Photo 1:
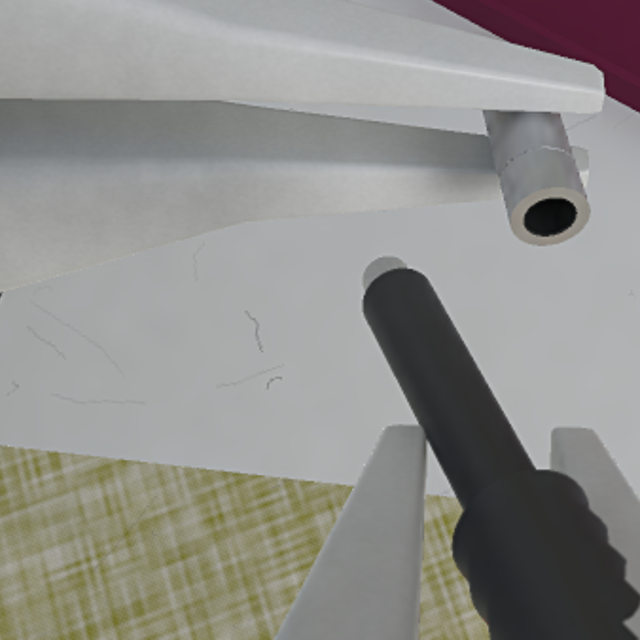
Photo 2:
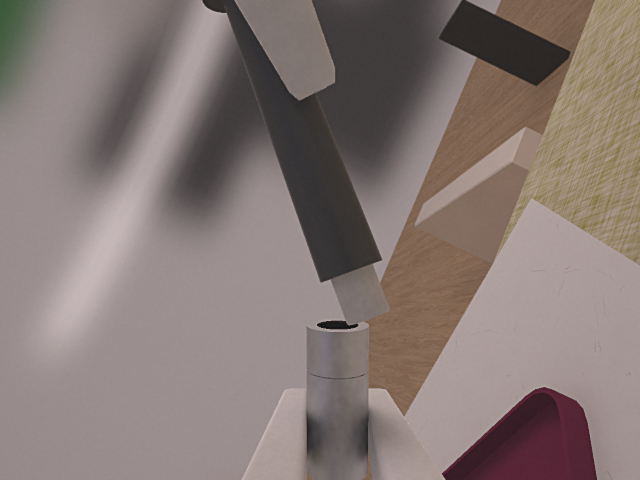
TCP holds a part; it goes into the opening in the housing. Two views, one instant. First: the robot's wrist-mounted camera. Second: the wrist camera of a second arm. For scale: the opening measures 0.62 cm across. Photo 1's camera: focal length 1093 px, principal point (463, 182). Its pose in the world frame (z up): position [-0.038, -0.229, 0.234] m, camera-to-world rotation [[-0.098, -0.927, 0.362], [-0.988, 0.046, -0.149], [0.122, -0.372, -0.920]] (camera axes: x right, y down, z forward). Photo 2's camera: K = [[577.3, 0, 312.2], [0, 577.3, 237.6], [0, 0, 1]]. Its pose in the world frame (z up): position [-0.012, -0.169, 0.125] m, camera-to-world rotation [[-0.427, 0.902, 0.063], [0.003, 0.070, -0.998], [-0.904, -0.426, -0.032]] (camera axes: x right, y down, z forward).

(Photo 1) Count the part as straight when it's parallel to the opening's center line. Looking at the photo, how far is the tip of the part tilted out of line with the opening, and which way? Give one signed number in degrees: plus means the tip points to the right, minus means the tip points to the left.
-13°
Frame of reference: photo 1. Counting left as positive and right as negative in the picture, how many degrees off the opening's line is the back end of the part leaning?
-13°
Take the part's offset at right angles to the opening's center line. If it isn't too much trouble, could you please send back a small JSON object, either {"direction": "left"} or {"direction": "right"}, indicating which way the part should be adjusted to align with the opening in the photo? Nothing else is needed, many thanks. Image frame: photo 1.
{"direction": "right"}
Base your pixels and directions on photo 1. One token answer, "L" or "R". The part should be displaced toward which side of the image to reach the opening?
R
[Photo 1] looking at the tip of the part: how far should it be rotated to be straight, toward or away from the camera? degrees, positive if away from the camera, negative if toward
-18°
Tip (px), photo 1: (385, 276)
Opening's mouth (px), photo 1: (550, 217)
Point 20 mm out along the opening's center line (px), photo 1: (586, 347)
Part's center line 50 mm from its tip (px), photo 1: (542, 569)
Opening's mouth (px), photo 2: (337, 324)
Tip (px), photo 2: (368, 317)
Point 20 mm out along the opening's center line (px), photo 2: (338, 199)
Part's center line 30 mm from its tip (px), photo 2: (285, 95)
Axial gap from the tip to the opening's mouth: 5.5 mm
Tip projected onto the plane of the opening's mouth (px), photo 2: (368, 361)
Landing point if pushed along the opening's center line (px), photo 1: (381, 243)
